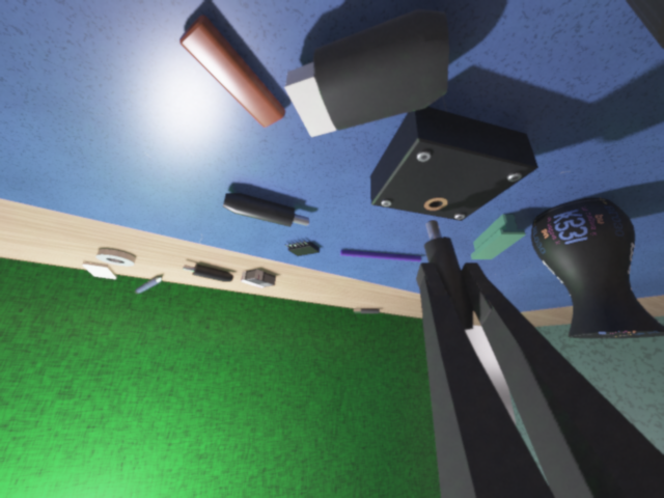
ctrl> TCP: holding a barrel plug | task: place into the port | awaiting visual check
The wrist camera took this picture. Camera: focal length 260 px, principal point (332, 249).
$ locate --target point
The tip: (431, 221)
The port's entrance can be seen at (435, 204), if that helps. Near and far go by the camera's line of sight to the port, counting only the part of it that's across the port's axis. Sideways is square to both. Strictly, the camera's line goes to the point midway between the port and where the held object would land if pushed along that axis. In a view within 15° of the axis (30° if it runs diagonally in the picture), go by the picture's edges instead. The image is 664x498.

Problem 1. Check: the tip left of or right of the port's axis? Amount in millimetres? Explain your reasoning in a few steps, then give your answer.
Tip at (431, 221), port at (435, 204)
Gap along the axis ≈ 5.2 mm
Pushed straight in, it lands at (430, 212)
Its miss has a component of 6.8 px left
Scale that way ≈ 2.27 px/mm
Offset = 6.8 / 2.27 = 3.0 mm
Answer: 3.0 mm left
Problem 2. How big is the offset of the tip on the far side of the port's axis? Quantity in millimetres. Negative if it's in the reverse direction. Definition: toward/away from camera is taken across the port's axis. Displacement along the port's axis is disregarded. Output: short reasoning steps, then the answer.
Tip at (431, 221), port at (435, 204)
Gap along the axis ≈ 5.2 mm
Pushed straight in, it lands at (430, 212)
Its miss has a component of 7.1 px away from the camera
Scale that way ≈ 1.08 px/mm
Offset = 7.1 / 1.08 = 6.6 mm
Answer: 6.6
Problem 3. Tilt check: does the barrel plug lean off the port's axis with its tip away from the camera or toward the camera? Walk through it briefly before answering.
Tip at (431, 221)
30 mm back along its center line: (448, 282)
If it were straight, that would be at (439, 282)
The difference has a component of 1.3 px away from the camera
At about 0.63 px/mm, that's 1.3 / 0.63 = 2.1 mm
Its rear end leans asin(2.1 / 30) = 4° that way, so its tip points toward the camera
Answer: Toward
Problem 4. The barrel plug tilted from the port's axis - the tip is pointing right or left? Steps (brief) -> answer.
Tip at (431, 221)
30 mm back along its center line: (448, 282)
If it were straight, that would be at (439, 282)
The difference has a component of 9.7 px right
At about 2.49 px/mm, that's 9.7 / 2.49 = 3.9 mm
Its rear end leans asin(3.9 / 30) = 7° that way, so its tip points left
Answer: Left
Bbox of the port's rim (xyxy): [428, 200, 443, 207]
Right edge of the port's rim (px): (443, 202)
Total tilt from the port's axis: 8 degrees
